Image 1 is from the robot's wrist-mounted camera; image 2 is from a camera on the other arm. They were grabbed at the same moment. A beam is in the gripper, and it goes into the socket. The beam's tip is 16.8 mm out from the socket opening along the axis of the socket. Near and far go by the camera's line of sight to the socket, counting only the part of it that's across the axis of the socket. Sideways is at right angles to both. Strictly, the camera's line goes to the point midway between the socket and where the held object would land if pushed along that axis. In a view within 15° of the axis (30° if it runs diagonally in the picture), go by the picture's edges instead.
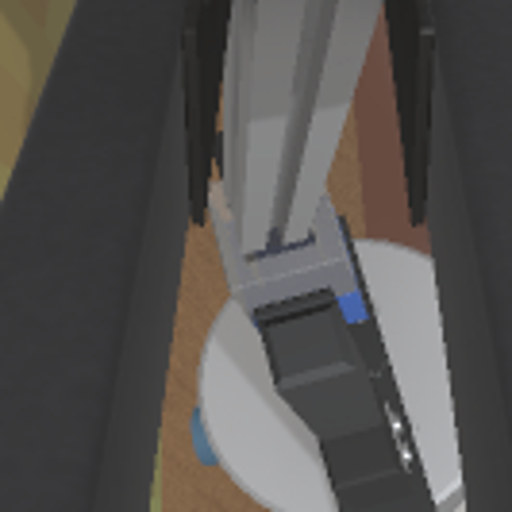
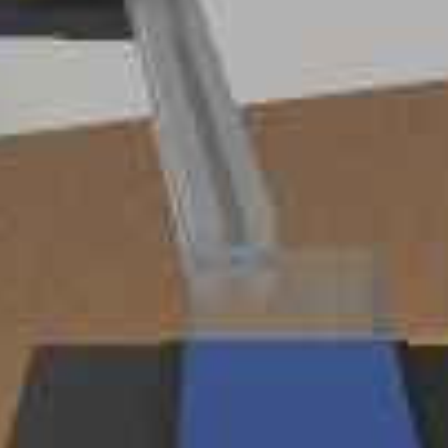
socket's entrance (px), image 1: (272, 220)
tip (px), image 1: (265, 215)
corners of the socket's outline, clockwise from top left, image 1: (229, 198), (297, 179), (316, 243), (246, 263)
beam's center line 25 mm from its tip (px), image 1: (270, 176)
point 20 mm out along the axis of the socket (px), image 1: (251, 179)
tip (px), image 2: (235, 262)
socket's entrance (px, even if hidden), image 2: (280, 329)
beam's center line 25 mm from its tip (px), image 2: (206, 161)
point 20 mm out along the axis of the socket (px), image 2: (275, 254)
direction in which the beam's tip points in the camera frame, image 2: [0.15, 0.44, -0.88]
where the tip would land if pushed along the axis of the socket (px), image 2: (235, 326)
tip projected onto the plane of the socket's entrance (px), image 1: (281, 247)
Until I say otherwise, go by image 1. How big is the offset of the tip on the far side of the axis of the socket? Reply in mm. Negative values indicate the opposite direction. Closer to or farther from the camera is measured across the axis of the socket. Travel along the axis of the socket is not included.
-5
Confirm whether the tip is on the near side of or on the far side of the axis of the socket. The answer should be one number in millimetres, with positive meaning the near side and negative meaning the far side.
+5
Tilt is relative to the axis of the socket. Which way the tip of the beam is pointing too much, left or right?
It points too much to the left.
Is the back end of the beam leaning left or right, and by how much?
Right, 7°
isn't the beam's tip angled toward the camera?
no
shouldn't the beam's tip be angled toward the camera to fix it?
yes
